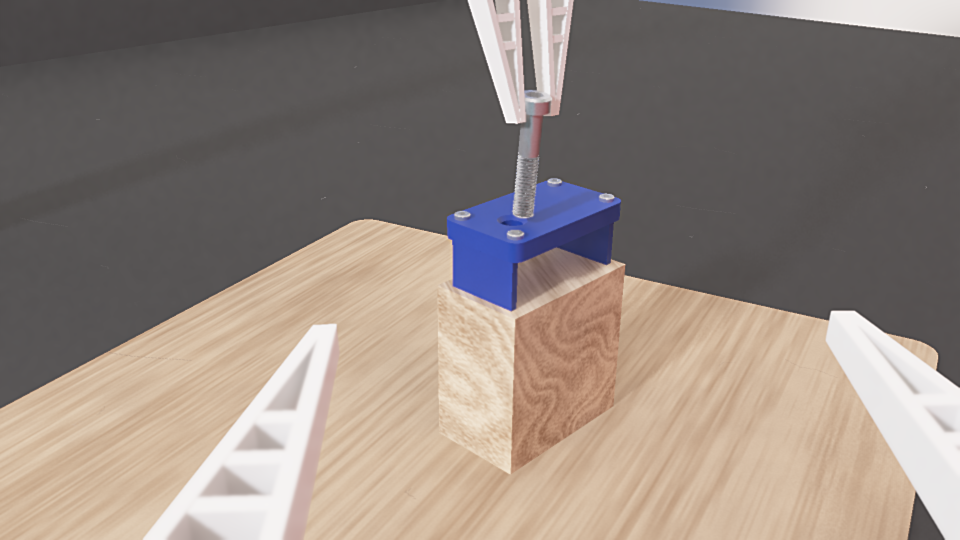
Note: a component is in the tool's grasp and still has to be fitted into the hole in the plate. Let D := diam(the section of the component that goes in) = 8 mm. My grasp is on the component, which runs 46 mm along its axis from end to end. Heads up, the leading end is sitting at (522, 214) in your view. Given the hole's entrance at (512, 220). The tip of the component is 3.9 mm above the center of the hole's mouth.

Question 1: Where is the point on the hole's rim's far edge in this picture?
(512, 216)

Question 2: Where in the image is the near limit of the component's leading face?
(522, 218)

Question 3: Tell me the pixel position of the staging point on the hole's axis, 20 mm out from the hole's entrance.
(513, 170)

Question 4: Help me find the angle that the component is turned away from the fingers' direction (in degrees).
15

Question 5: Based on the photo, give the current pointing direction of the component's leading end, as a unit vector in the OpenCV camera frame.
[-0.07, 0.88, 0.47]

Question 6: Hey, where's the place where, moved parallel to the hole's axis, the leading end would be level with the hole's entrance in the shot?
(522, 224)

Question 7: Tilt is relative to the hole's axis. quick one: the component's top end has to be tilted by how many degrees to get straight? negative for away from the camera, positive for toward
-3°

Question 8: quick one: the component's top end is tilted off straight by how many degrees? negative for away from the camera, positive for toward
+3°

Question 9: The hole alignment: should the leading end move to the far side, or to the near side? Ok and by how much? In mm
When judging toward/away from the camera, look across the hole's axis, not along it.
3.8 mm to the far side

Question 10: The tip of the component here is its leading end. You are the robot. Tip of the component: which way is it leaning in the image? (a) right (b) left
b

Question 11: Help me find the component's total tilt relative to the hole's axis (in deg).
5

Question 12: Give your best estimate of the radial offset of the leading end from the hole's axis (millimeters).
5.5
